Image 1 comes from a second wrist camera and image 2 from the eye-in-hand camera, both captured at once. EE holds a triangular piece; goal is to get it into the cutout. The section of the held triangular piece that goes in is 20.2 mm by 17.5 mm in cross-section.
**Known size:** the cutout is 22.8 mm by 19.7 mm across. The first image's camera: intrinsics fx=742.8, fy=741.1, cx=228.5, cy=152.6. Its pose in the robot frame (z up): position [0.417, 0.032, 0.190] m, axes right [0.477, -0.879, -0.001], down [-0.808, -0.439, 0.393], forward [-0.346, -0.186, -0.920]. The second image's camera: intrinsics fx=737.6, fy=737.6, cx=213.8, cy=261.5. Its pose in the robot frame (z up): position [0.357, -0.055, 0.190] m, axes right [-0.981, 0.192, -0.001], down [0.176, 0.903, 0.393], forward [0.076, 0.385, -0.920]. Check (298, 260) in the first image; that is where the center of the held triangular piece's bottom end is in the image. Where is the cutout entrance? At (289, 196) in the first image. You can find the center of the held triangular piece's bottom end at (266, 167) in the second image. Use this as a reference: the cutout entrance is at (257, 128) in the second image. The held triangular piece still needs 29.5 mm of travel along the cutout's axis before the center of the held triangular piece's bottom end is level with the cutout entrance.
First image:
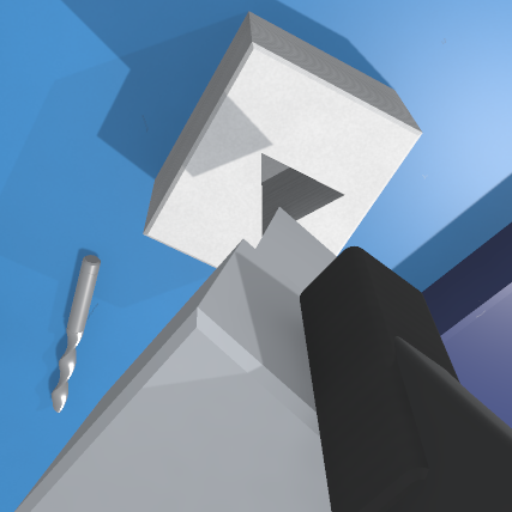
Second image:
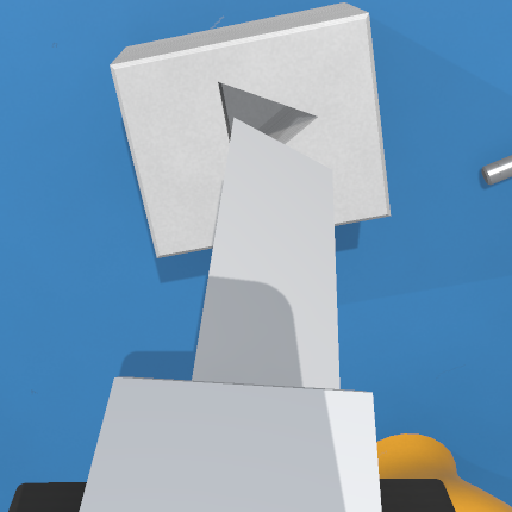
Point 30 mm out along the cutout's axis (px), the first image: (300, 262)
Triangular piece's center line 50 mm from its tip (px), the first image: (268, 358)
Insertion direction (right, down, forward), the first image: [0.00, -0.39, 0.92]
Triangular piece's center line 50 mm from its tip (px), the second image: (248, 384)
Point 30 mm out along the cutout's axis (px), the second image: (266, 166)
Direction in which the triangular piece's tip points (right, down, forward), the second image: [0.10, -0.65, 0.75]
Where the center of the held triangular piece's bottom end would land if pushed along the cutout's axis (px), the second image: (258, 130)
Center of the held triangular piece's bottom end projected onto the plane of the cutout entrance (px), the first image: (288, 195)
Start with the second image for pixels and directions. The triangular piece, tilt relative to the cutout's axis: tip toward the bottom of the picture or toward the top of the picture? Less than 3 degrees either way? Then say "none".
Up
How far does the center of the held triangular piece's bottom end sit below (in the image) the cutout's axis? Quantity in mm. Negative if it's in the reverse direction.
0.4
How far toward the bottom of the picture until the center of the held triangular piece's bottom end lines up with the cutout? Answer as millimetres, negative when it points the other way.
-0.4
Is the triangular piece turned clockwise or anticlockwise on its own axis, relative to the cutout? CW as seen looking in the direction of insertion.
Clockwise
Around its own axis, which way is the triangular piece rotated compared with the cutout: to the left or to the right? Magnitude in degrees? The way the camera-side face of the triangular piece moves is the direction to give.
Right, 10 degrees
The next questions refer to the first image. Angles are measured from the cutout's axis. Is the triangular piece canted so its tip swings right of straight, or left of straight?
Right
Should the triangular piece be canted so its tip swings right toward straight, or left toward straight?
Left
